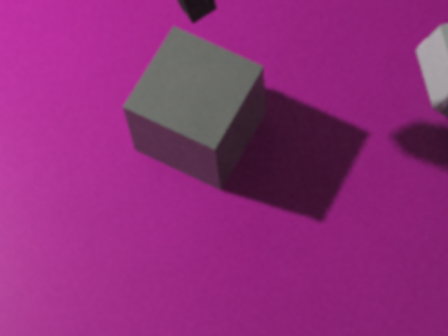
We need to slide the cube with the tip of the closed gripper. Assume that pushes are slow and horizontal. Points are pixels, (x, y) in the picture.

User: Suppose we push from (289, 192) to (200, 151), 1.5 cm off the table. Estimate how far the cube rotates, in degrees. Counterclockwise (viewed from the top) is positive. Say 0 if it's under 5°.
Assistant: -36
